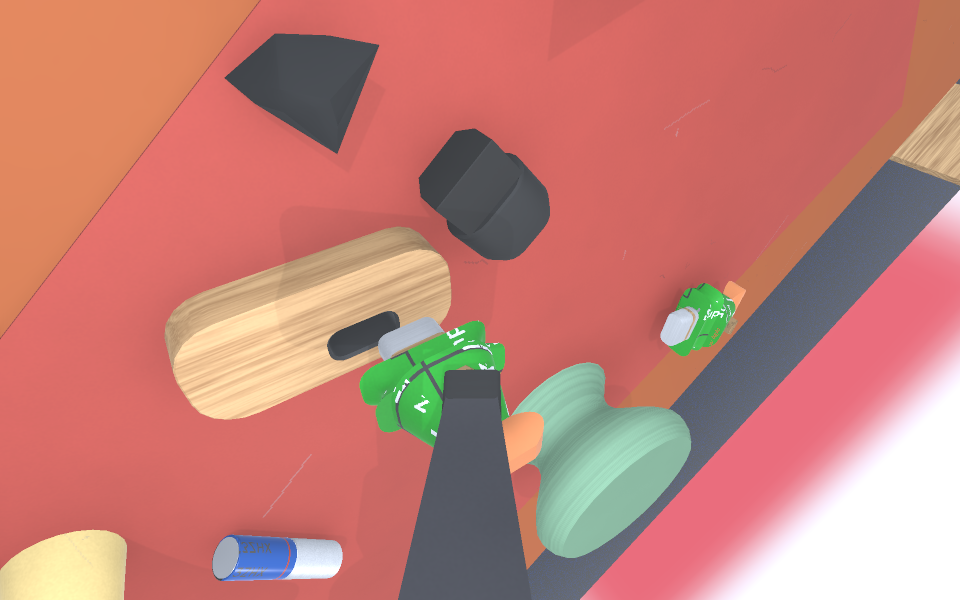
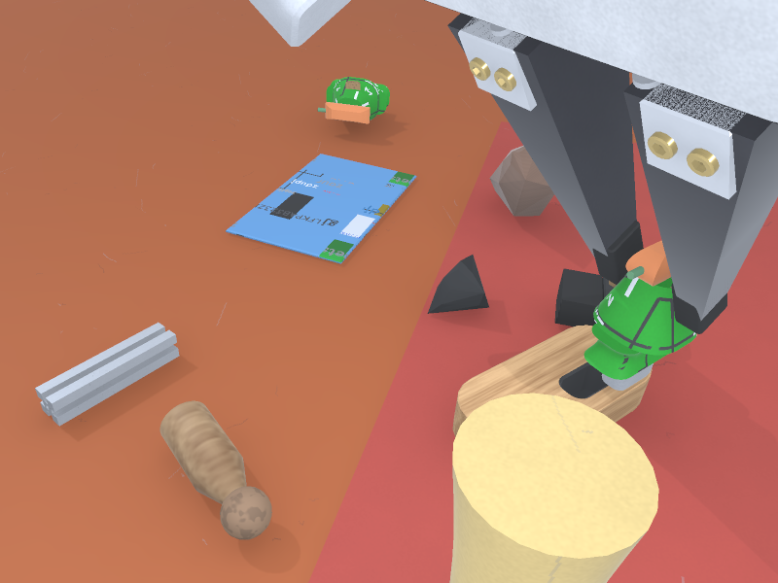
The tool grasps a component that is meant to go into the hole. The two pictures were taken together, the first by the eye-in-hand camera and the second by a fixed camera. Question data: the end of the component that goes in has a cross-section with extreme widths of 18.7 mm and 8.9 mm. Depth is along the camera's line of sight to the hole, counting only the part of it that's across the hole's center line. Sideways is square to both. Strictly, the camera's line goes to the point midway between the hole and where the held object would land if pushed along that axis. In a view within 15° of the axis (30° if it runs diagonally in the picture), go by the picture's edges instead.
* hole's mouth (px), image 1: (365, 335)
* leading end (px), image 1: (406, 335)
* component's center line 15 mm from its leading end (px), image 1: (430, 368)
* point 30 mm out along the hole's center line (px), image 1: (413, 410)
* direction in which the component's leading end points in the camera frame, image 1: [-0.54, -0.56, 0.63]
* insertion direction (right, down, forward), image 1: [-0.54, -0.56, 0.63]
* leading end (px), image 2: (625, 375)
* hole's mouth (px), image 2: (587, 379)
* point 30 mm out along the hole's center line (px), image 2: (610, 307)
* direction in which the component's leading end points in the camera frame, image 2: [-0.06, 0.81, 0.59]
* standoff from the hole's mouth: 0.7 mm
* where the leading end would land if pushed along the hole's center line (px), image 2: (624, 376)
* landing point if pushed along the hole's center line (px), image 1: (405, 334)

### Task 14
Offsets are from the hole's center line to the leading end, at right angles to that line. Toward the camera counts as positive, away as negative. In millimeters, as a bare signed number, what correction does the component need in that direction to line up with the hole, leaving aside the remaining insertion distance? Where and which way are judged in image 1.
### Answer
9.1

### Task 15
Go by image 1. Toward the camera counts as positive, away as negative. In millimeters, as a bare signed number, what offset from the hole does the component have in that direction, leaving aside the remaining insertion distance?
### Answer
-9.1

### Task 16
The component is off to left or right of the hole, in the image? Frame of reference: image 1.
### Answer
Right

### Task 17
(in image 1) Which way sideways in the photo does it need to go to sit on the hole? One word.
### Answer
left

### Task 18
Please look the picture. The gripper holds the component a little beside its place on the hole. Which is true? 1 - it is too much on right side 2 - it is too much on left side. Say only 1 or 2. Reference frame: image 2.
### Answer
1

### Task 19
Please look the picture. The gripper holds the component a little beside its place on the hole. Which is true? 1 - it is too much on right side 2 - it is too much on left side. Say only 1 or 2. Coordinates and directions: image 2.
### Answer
1
